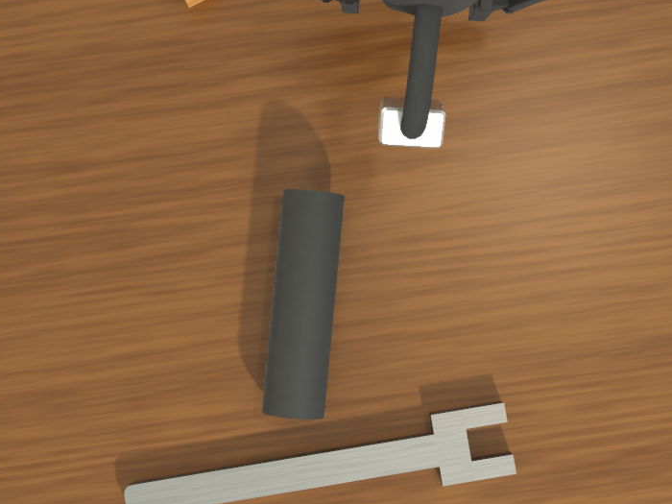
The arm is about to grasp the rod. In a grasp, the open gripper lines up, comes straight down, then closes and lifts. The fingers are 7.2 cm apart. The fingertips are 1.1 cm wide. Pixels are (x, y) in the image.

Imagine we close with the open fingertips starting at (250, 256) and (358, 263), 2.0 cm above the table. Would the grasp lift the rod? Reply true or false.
true
